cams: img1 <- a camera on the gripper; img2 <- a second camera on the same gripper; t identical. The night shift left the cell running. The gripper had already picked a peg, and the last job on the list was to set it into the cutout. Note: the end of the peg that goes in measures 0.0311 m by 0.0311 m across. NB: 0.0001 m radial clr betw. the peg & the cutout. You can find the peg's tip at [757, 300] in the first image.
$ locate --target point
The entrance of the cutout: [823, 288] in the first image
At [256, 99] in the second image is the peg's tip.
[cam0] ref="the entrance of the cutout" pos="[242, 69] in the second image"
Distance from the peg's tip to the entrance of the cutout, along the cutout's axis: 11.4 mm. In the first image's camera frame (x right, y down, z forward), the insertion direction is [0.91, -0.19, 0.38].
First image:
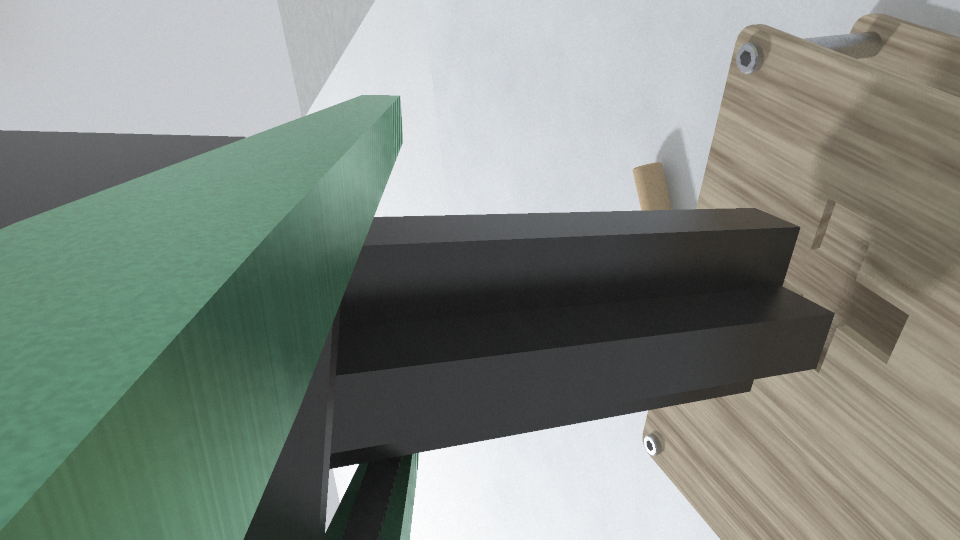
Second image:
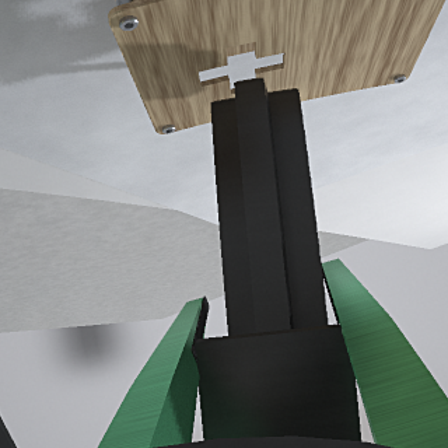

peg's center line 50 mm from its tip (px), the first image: [512, 326]
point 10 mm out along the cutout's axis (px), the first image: [780, 300]
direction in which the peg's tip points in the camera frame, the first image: [0.88, -0.06, 0.46]
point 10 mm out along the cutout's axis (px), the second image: [249, 92]
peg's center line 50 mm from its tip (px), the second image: [269, 233]
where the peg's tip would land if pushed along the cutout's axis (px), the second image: [248, 73]
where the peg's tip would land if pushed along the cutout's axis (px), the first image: [805, 287]
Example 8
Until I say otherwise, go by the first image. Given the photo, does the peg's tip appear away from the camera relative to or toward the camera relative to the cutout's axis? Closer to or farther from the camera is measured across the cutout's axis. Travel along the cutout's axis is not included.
away
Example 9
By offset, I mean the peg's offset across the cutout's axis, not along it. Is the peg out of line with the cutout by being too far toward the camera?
No
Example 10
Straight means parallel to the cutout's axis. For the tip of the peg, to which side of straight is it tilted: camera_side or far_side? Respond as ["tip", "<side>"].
["tip", "far_side"]
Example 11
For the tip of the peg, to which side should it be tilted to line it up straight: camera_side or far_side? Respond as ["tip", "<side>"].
["tip", "camera_side"]
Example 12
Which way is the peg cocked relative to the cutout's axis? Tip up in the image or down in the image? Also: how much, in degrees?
down, 7°
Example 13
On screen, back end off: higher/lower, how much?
Higher, 7°
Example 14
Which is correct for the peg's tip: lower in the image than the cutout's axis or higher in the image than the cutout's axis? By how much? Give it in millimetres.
higher, 1.1 mm
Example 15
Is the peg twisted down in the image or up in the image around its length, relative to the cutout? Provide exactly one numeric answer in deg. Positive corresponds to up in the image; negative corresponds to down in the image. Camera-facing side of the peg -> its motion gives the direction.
9
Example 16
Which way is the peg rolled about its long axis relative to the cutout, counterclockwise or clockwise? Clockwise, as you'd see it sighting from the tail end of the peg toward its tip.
counterclockwise
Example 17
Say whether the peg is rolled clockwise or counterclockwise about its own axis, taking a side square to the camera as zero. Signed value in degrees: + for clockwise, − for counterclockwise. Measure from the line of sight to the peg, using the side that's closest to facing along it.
29
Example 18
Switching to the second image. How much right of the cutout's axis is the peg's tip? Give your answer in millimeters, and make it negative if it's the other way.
1.5
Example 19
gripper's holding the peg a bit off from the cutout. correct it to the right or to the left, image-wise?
to the left
